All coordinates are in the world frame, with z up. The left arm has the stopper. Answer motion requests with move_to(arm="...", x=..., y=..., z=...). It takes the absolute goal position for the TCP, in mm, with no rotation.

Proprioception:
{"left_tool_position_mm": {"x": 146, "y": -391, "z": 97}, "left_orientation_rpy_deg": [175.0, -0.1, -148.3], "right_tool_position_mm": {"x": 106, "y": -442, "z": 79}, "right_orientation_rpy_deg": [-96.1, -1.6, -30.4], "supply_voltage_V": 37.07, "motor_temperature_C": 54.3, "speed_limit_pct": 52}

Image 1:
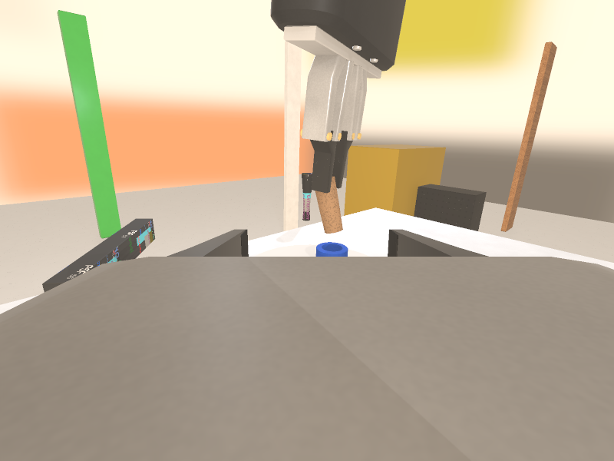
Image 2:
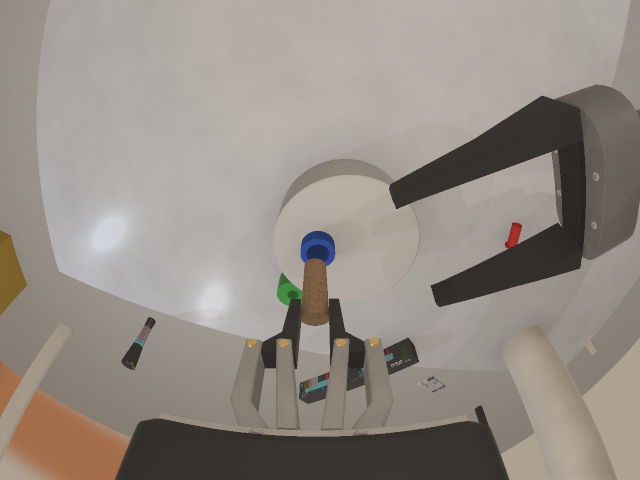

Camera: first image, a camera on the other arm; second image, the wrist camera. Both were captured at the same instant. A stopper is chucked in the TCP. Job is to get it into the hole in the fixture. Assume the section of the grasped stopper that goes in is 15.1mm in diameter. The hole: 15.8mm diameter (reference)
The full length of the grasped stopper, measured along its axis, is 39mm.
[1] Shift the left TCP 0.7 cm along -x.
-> move_to(arm="left", x=139, y=-391, z=97)
